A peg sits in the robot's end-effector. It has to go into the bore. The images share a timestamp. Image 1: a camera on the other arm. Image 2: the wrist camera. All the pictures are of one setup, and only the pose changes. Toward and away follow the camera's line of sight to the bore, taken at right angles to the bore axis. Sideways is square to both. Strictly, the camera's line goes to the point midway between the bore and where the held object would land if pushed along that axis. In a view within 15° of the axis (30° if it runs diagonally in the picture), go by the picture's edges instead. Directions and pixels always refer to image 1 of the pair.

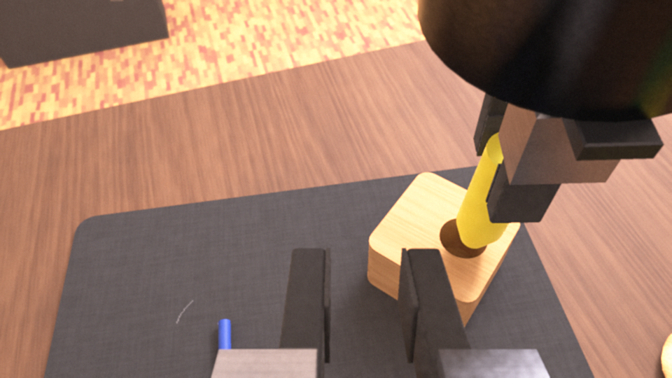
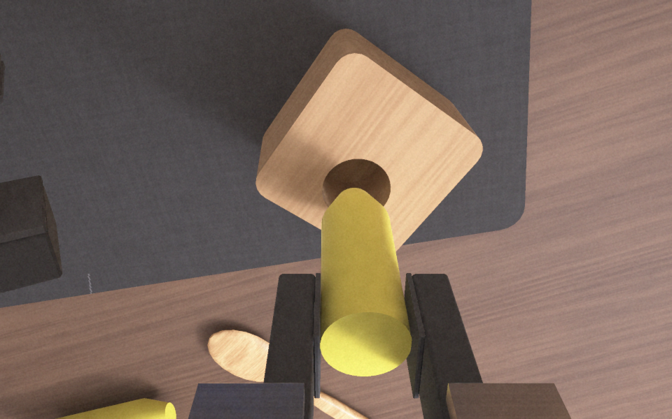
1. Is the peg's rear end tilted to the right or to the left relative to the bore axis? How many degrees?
4 degrees right
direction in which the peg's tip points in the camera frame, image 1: [-0.03, 0.58, 0.81]

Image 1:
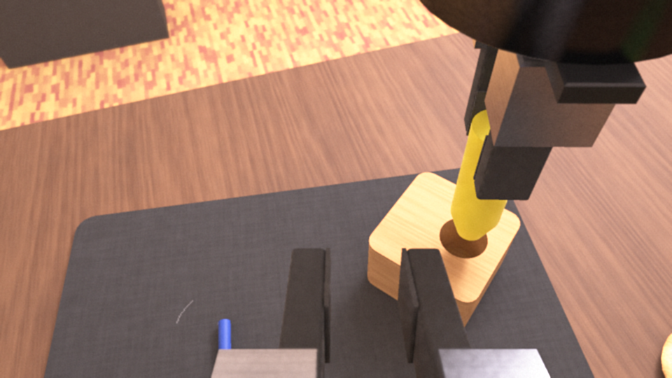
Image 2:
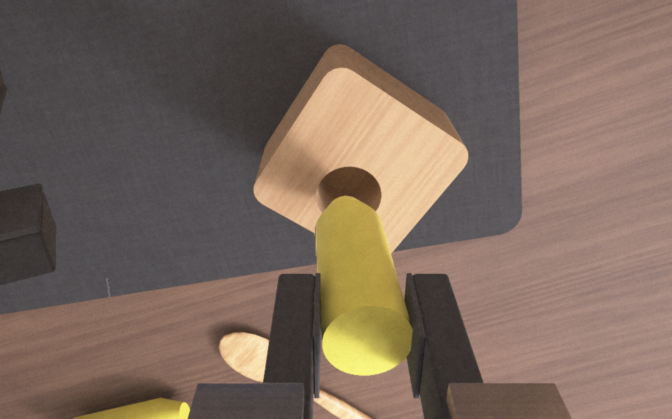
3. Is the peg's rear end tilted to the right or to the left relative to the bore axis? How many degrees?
1 degree left
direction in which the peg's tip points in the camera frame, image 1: [0.02, 0.66, 0.75]
